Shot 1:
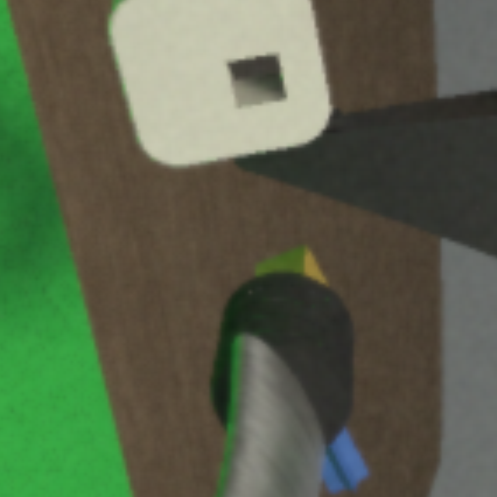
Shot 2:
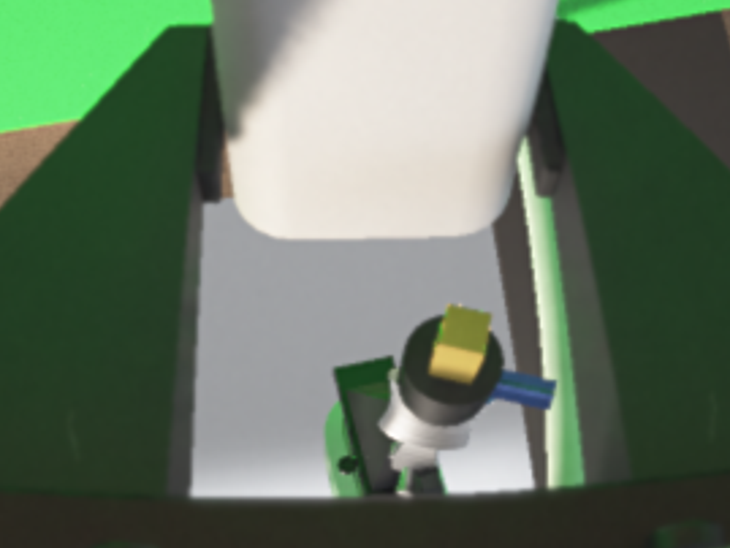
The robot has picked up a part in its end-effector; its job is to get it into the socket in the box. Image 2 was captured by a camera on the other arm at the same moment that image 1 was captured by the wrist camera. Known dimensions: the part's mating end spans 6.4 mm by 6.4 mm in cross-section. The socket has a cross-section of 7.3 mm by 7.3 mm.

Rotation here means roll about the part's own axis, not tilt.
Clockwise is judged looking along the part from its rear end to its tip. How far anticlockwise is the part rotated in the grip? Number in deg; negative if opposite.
28
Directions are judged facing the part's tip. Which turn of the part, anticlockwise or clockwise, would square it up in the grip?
anticlockwise
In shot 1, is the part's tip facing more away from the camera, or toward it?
away
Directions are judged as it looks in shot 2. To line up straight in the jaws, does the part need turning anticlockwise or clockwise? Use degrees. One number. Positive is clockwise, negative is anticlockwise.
-28
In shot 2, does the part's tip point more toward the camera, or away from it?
toward
